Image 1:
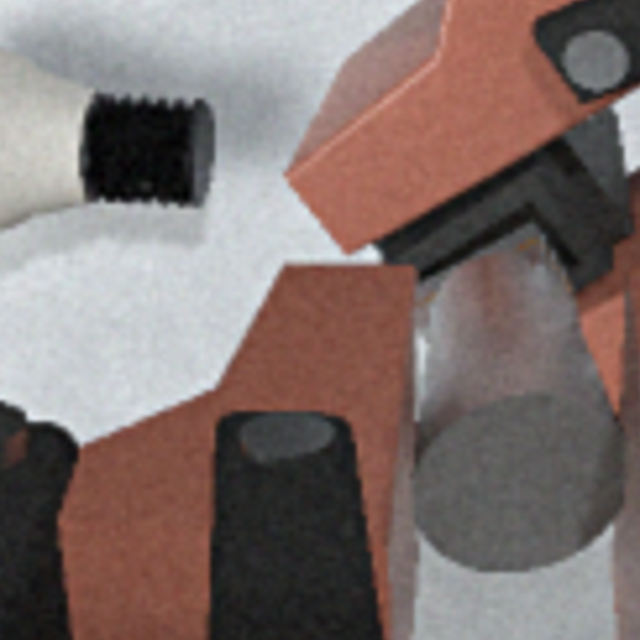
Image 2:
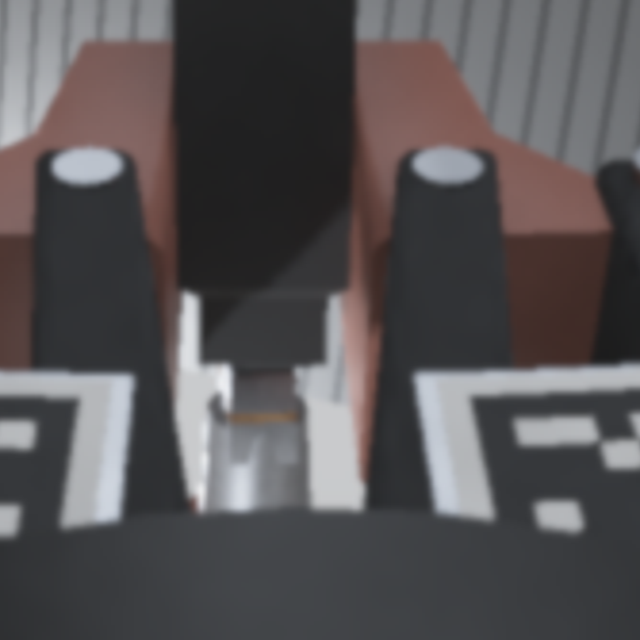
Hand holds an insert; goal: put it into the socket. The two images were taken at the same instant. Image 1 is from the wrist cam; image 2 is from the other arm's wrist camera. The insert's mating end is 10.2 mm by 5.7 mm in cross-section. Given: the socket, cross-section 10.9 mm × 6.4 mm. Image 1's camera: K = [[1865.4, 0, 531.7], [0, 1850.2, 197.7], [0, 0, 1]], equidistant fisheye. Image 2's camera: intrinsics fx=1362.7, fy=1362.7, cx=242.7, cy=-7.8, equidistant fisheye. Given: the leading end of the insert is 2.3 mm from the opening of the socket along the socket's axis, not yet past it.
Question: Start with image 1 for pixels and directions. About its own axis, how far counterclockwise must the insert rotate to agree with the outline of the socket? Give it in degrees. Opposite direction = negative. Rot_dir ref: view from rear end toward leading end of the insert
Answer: 5.5

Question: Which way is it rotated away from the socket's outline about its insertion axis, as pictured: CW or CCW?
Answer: CW

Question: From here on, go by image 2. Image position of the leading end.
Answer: [258, 350]

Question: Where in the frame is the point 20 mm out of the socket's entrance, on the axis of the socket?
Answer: [260, 516]

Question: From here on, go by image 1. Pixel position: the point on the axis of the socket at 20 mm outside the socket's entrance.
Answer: [494, 397]

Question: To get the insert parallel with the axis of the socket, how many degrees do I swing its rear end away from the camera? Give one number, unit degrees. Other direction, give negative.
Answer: 2.8

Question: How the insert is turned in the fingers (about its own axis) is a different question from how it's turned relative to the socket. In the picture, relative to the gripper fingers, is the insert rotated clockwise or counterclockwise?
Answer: It's rotated counterclockwise.

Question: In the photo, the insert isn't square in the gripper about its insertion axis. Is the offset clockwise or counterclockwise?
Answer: Counterclockwise

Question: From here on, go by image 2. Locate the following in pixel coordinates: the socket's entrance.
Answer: [261, 327]

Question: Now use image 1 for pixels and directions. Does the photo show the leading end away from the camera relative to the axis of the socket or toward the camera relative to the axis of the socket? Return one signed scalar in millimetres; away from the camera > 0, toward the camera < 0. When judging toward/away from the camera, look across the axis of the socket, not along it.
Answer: 0

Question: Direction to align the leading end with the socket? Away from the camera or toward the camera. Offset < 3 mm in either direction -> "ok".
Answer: ok

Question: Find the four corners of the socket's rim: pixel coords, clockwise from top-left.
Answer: [414, 277], [530, 203], [578, 265], [463, 337]

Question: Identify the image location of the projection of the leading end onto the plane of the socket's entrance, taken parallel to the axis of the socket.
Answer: [494, 268]

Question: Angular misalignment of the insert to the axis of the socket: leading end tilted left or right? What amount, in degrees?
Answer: left, 3.4 degrees

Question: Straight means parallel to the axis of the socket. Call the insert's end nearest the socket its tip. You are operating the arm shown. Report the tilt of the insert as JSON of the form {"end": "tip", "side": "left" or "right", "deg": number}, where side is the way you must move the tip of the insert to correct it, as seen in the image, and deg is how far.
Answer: {"end": "tip", "side": "right", "deg": 3.4}

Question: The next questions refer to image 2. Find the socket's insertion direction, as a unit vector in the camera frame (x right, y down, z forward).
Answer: [0.00, -0.97, -0.23]

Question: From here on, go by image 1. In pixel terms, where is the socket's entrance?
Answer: [496, 271]

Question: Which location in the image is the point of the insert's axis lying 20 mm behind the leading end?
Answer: [509, 398]

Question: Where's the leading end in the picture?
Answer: [494, 281]

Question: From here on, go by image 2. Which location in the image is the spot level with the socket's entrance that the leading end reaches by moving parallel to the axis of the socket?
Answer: [258, 327]

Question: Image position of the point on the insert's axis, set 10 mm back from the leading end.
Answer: [257, 451]

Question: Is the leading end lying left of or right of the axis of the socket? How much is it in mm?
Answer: 0 mm
